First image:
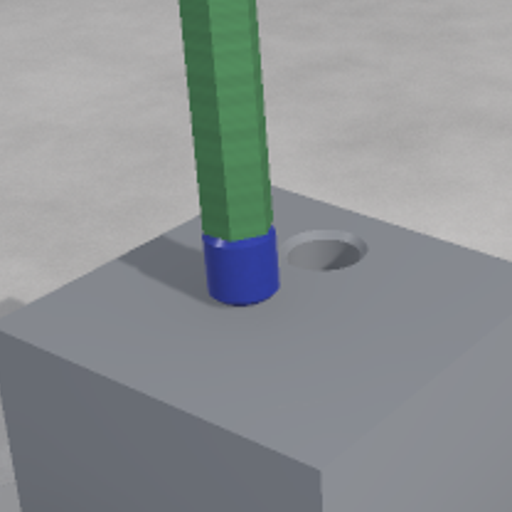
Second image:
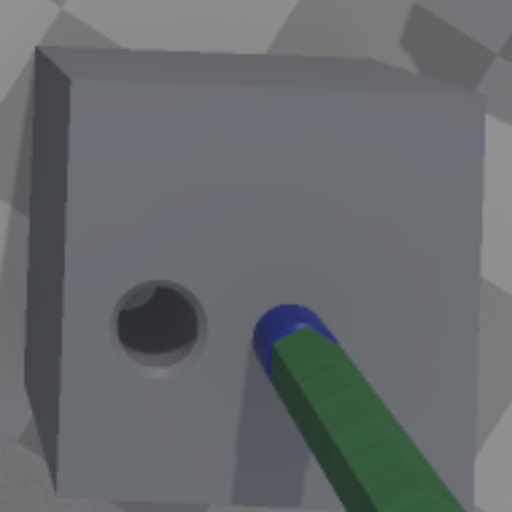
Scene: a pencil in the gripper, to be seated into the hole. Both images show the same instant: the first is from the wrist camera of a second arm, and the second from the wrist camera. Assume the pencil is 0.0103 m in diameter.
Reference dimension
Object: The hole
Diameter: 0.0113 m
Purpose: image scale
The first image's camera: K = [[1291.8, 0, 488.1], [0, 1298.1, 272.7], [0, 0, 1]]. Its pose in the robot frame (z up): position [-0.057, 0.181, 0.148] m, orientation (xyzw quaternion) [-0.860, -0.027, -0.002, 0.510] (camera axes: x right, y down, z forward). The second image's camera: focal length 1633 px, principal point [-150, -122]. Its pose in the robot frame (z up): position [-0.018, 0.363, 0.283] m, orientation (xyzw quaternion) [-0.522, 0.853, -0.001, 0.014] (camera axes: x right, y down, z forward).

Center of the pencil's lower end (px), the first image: [244, 293]
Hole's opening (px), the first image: [323, 249]
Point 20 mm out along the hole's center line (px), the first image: [319, 128]
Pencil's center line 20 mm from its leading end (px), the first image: [232, 162]
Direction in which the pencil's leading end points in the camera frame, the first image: [0.00, 0.90, 0.43]
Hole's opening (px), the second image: [158, 329]
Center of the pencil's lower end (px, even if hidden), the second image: [288, 338]
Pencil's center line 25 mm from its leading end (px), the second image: [332, 403]
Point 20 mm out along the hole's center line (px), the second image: [185, 370]
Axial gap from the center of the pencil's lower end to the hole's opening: 0.4 mm
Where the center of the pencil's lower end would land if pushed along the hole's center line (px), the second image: [288, 337]
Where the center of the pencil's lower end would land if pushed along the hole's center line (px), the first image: [244, 295]

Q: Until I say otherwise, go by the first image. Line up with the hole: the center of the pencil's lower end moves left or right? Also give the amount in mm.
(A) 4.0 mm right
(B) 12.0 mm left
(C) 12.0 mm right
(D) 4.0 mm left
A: C

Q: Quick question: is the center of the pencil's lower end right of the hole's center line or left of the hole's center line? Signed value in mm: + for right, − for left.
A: -12.0

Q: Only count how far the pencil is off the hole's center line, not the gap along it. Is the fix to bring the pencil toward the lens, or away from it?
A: Away from the lens, 13.2 mm.

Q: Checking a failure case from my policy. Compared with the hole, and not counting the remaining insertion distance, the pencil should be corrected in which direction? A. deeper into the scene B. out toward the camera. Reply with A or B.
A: A

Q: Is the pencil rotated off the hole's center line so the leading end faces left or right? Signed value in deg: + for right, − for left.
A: 1.3

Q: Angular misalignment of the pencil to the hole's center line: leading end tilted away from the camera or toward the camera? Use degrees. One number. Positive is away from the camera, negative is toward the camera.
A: -3.4
